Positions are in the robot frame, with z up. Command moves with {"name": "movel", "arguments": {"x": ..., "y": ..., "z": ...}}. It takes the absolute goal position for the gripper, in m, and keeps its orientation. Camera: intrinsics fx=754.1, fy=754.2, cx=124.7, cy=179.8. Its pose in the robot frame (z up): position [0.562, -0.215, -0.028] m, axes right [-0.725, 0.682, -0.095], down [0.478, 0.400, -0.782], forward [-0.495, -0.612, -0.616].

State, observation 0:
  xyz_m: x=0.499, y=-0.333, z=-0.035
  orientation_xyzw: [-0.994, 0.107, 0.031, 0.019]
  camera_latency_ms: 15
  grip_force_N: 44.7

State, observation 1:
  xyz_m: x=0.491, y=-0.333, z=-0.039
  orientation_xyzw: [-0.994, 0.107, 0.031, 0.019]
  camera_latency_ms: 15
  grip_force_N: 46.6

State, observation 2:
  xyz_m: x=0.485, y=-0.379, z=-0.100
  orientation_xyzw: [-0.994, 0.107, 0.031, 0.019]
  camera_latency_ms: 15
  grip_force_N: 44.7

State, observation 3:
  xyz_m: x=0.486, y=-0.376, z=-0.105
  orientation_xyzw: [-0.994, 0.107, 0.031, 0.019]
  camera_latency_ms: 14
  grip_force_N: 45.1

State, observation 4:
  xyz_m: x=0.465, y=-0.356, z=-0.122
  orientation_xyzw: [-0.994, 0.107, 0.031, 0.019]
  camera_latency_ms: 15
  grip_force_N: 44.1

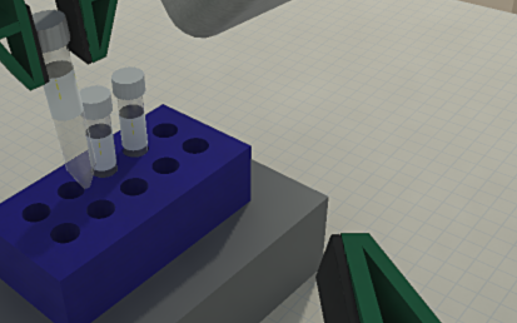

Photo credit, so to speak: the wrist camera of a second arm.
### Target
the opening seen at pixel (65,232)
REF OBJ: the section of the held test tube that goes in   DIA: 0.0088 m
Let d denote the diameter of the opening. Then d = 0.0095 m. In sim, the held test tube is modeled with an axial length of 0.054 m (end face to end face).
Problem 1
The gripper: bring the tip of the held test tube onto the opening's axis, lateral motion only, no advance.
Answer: {"name": "movel", "arguments": {"x": 0.470, "y": -0.364, "z": -0.122}}
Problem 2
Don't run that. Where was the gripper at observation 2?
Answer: x=0.485, y=-0.379, z=-0.100
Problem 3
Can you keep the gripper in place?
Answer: {"name": "movel", "arguments": {"x": 0.465, "y": -0.356, "z": -0.122}}
